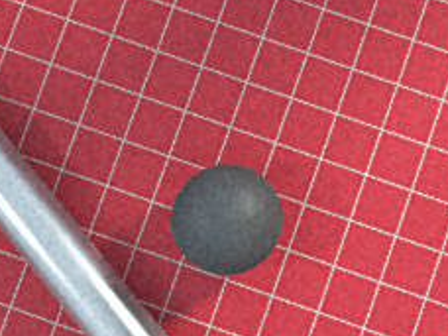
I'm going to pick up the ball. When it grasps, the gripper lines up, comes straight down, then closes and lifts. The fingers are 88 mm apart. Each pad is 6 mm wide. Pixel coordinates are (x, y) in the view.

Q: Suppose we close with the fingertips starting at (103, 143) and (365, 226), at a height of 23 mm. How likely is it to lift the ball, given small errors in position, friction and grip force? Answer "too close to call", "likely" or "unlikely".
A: too close to call
